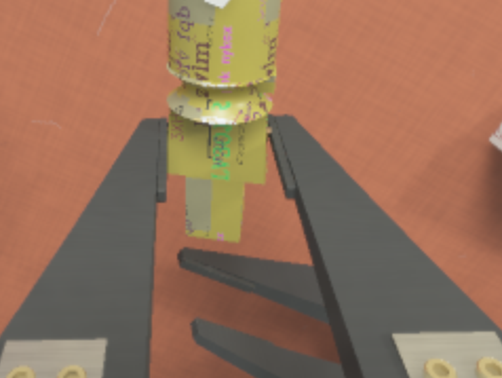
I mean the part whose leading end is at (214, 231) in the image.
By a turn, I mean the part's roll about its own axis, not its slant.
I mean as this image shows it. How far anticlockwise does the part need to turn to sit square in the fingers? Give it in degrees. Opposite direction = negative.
+12
